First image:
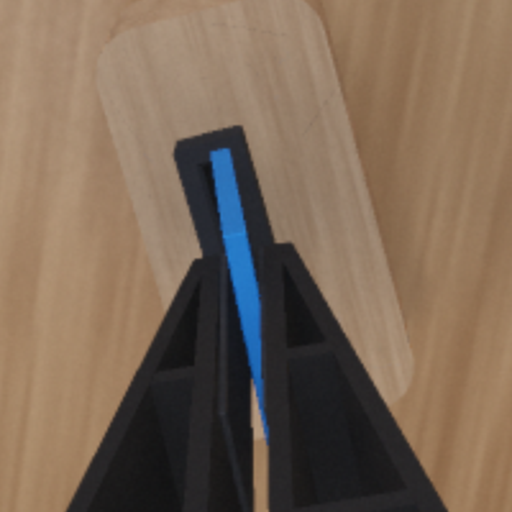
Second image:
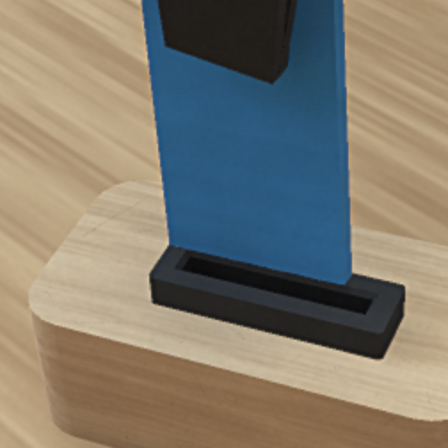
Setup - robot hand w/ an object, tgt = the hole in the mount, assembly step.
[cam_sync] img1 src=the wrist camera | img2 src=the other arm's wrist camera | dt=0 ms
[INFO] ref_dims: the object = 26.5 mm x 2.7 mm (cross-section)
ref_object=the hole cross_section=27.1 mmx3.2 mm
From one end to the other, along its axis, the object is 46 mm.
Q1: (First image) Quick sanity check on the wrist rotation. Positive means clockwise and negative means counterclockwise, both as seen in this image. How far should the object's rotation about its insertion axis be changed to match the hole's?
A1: -4°

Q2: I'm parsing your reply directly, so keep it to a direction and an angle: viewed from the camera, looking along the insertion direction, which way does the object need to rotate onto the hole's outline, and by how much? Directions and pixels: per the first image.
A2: counterclockwise 4°

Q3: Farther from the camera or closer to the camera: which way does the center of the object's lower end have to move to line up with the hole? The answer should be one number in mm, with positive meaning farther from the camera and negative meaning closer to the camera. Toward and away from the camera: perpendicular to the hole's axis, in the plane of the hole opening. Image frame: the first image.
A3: 2.8

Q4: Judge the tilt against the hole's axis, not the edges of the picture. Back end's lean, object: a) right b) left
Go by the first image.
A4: a

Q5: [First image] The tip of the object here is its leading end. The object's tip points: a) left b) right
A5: a

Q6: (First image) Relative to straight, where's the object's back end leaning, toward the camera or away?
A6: It's leaning toward the camera.

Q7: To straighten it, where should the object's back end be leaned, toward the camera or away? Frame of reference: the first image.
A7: It should be leaned away from the camera.
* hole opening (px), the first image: (238, 252)
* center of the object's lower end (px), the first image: (238, 238)
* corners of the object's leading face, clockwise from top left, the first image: (210, 151), (228, 147), (265, 324), (247, 328)
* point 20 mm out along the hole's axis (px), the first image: (233, 305)
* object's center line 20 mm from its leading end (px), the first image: (245, 279)
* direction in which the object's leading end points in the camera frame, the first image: [-0.04, -0.13, 0.99]
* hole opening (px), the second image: (275, 281)
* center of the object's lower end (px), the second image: (259, 260)
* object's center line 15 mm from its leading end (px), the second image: (251, 165)
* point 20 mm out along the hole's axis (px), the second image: (270, 163)
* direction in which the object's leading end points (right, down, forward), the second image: [0.08, 0.80, 0.60]
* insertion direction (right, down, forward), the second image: [0.06, 0.72, 0.69]
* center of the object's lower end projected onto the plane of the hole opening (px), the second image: (259, 272)
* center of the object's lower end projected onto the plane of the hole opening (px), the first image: (238, 233)

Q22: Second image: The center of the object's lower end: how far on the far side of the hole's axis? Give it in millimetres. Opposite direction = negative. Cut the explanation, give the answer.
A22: 1.9

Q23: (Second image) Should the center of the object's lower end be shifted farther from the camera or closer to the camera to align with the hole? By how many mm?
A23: 1.9 mm closer
